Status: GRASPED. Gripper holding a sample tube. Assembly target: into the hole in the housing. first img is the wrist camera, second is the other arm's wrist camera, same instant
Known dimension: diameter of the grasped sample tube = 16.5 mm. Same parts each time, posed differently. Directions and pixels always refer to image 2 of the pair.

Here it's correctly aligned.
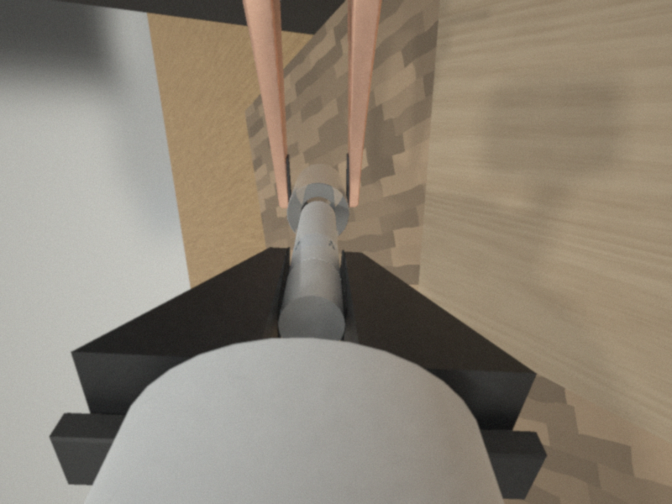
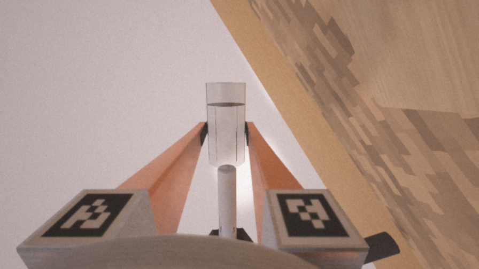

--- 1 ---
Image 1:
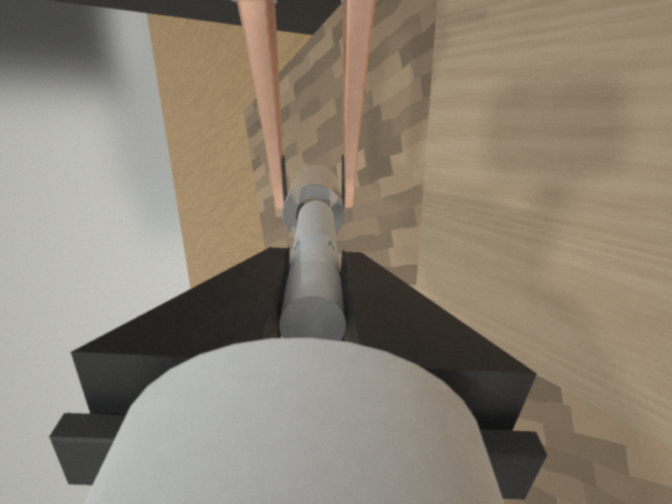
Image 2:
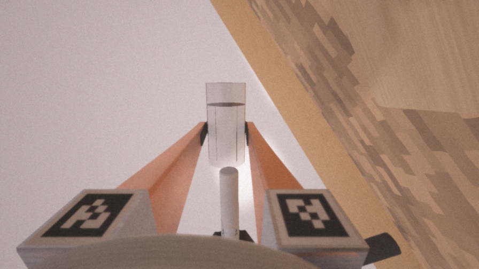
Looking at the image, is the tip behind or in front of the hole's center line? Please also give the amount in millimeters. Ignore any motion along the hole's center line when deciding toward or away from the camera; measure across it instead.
in front, 1.1 mm
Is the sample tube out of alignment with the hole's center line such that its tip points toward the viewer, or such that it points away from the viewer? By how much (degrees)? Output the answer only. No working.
0 degrees
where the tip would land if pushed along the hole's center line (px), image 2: (228, 161)
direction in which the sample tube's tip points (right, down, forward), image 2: [-0.01, -0.97, -0.24]

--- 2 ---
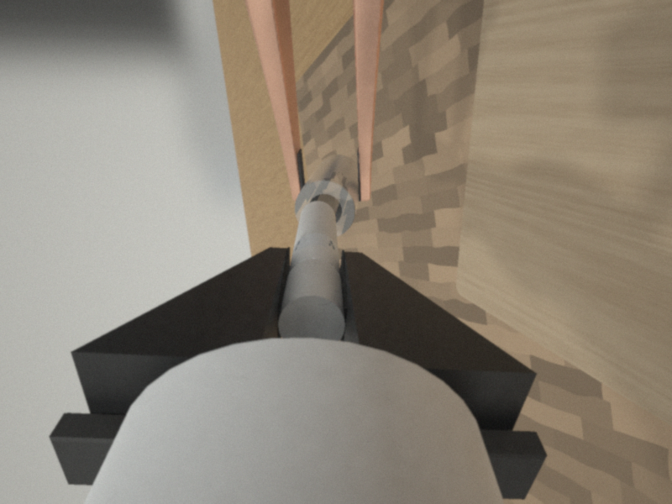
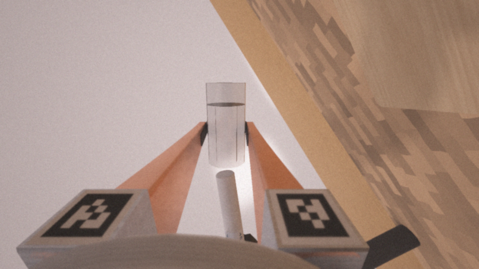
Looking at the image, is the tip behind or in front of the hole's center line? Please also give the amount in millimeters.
in front, 0.2 mm
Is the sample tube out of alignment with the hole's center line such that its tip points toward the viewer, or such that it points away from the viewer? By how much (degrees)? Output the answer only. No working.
away, 4 degrees
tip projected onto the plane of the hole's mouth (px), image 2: (224, 160)
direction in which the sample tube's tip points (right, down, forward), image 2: [-0.14, -0.98, -0.17]

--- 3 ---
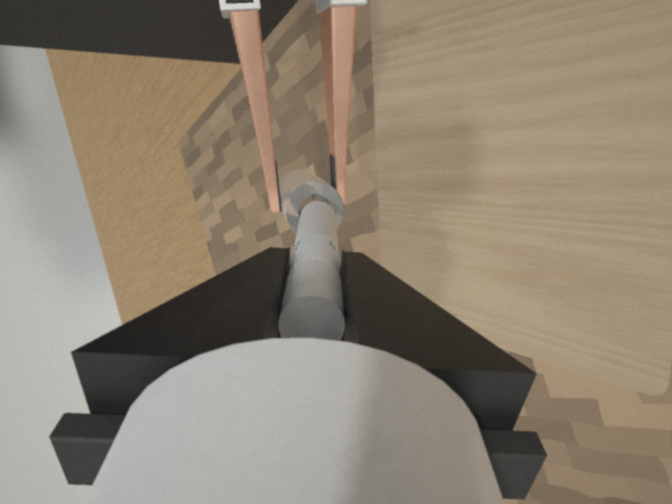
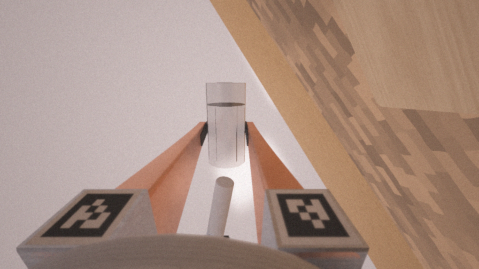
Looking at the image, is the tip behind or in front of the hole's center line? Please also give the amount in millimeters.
in front, 0.2 mm
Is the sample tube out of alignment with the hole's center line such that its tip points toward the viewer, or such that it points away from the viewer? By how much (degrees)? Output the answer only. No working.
toward, 4 degrees
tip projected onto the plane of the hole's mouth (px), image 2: (224, 160)
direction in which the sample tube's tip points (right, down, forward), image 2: [0.18, -0.94, -0.28]

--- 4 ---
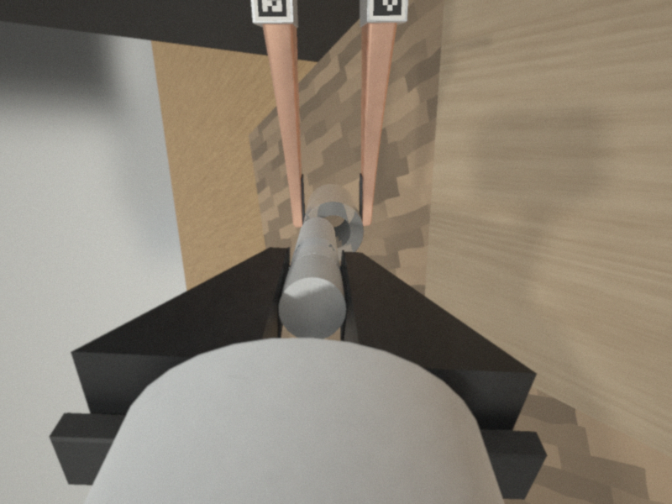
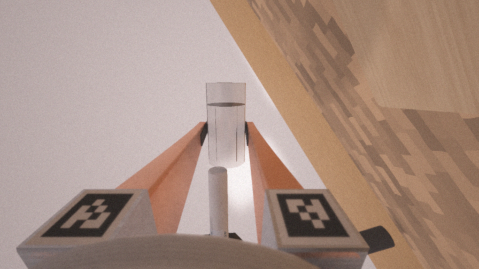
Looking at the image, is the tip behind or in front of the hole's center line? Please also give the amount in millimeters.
in front, 0.5 mm
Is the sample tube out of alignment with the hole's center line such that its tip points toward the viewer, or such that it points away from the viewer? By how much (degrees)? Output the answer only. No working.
away, 4 degrees
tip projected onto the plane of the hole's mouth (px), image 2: (217, 161)
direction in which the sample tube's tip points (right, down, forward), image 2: [0.00, -0.98, -0.18]
